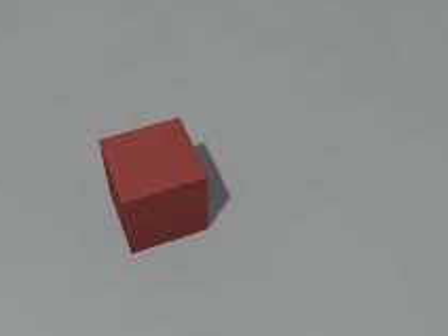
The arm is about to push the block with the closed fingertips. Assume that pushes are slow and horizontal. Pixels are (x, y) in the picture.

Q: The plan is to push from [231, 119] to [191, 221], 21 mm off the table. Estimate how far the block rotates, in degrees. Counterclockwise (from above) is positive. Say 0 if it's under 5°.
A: -30
